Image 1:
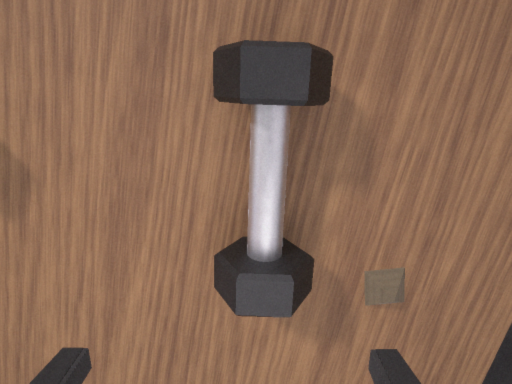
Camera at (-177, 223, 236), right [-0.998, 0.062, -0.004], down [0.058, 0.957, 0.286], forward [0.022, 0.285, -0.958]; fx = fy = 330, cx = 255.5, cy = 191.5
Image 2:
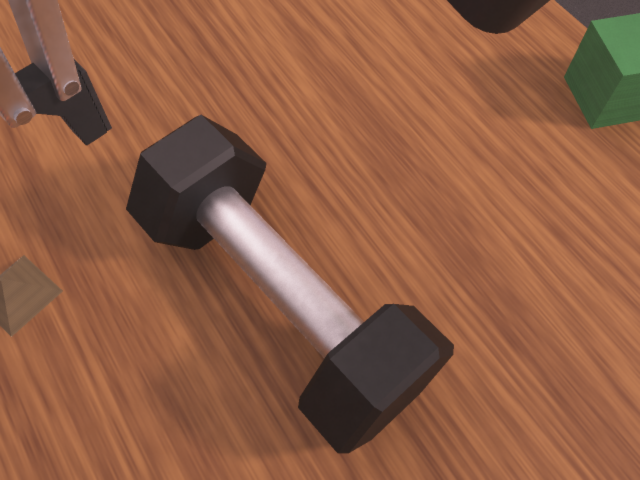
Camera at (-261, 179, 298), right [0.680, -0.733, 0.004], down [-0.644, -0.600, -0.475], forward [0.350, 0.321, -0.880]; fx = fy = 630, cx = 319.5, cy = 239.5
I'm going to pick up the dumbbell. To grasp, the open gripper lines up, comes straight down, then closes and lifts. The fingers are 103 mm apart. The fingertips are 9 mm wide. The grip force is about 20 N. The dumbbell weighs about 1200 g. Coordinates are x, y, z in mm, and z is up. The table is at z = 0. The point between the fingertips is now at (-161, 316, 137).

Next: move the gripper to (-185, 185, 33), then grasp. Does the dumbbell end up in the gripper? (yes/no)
no

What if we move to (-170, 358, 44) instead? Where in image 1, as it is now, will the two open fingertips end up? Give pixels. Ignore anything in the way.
(183, 303) and (336, 303)

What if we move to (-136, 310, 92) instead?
(81, 281) and (288, 282)
